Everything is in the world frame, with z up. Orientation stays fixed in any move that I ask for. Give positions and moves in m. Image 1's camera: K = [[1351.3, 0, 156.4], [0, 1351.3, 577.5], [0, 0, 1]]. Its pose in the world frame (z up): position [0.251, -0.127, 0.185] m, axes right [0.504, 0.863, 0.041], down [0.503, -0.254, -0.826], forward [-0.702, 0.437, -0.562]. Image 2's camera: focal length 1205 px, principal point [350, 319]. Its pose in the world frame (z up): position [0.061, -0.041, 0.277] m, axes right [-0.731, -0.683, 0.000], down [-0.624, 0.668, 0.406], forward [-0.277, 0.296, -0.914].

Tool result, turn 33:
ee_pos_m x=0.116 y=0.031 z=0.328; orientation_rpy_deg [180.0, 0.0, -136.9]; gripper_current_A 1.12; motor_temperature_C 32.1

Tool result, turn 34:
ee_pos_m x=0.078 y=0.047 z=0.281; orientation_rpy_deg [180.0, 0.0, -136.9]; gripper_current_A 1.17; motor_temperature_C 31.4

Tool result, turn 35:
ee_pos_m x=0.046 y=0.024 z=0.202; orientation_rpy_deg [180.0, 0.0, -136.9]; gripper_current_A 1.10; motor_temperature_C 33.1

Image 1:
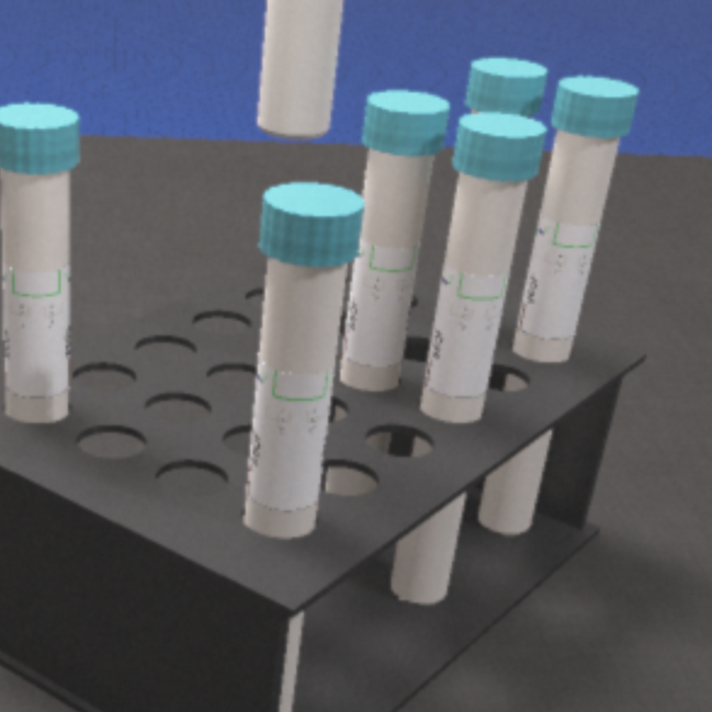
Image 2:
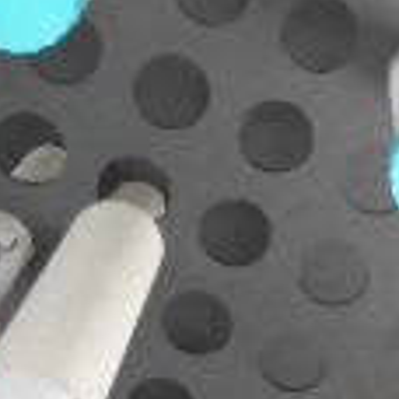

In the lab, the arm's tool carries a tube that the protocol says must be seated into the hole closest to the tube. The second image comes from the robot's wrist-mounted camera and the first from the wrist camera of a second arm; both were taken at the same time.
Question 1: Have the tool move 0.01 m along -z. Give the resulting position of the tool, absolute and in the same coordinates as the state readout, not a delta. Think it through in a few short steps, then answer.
Now at x=0.046 y=0.024 z=0.202
Move by x=0.000 y=0.000 z=-0.010
x: 0.046 + 0.000 = 0.046
y: 0.024 + 0.000 = 0.024
z: 0.202 - 0.010 = 0.192
Answer: x=0.046 y=0.024 z=0.192
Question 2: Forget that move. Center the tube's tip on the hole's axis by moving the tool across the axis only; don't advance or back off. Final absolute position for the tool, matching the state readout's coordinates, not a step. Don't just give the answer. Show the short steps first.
Now at x=0.046 y=0.024 z=0.202
Move by x=0.005 y=-0.005 z=0.000
x: 0.046 + 0.005 = 0.051
y: 0.024 - 0.005 = 0.019
z: 0.202 + 0.000 = 0.202
Answer: x=0.051 y=0.019 z=0.202
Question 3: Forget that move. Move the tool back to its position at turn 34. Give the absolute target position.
x=0.078 y=0.047 z=0.281
